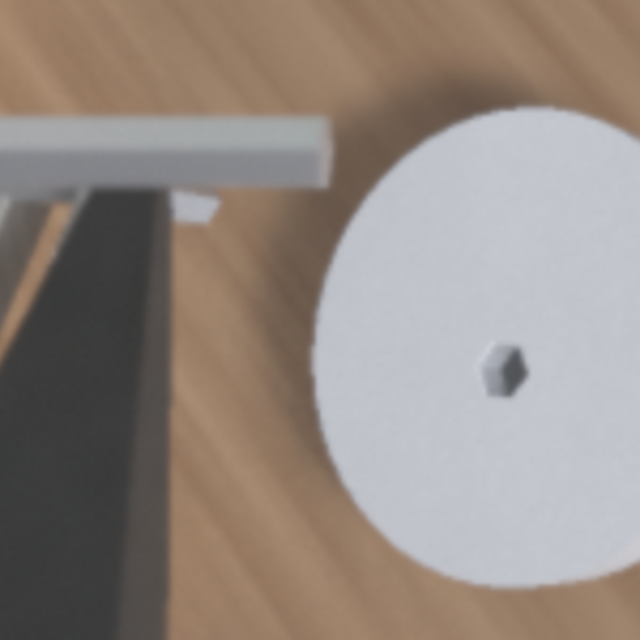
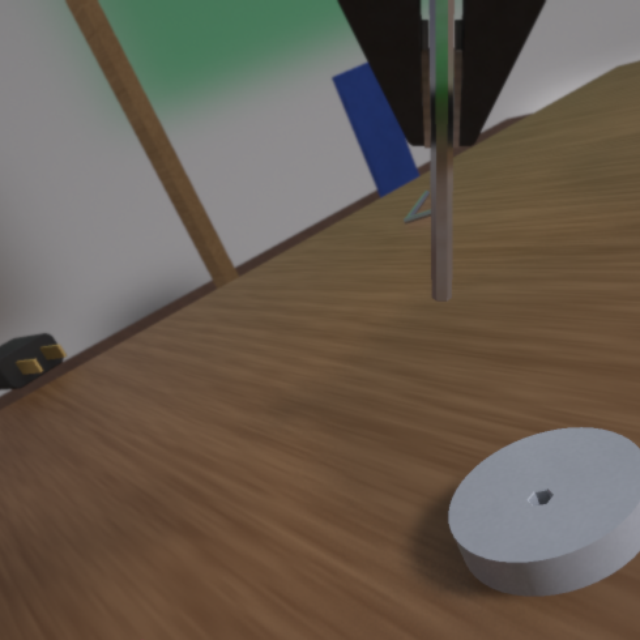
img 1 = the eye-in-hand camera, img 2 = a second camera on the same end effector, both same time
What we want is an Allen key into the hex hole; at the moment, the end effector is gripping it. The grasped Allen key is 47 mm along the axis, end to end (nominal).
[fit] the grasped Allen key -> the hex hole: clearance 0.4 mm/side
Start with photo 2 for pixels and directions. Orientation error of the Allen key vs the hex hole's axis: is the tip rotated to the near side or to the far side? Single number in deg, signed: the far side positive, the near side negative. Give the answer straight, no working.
7
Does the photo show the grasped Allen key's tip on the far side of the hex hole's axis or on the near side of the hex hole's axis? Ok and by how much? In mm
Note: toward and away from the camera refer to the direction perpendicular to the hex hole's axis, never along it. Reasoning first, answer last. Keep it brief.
Photo 2: tip at (441, 298), hex hole at (540, 497)
Photo 1: tip at (196, 200), hex hole at (501, 370)
Let g be the gap along the axis, d the offset away from photo 2's camera, and s the offset to the right in photo 2
s ≈ -3.1 mm
In photo 2 it looks 32.5 mm out along the axis: 0.81 g + 0.58 d + 0.01 s = 32.5
In photo 1 it looks -8.0 mm across the axis (down is positive): -0.98 d - 0.21 s = -8.0
Solving: g = 33.8 mm, d = 8.8 mm
Answer: Far side, 8.8 mm
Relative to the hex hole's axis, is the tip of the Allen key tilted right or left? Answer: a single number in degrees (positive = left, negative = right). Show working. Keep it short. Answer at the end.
Tip at (441, 298)
30 mm back along its center line: (441, 89)
If it were straight, that would be at (364, 102)
The difference has a component of 76.5 px right
At about 7.54 px/mm, that's 76.5 / 7.54 = 10.1 mm
Its back end leans asin(10.1 / 30) = 20° that way, so its tip points left
Answer: 20
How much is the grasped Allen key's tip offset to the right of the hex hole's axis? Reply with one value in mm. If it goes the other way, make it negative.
-3.1
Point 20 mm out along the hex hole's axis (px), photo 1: (361, 357)
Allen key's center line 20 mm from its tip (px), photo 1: (104, 183)
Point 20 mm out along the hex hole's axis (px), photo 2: (500, 391)
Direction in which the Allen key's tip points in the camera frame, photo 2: [0.00, 0.88, 0.48]
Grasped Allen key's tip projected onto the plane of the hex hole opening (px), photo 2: (511, 474)
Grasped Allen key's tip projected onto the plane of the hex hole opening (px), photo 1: (456, 250)
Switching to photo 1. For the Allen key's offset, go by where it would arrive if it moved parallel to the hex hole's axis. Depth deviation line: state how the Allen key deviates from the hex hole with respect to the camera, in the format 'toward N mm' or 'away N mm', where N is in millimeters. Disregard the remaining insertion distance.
away 5.2 mm
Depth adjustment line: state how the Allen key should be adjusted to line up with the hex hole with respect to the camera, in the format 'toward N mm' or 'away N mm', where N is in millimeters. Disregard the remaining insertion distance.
toward 5.2 mm
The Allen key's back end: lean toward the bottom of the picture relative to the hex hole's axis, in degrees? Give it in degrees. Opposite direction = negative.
1
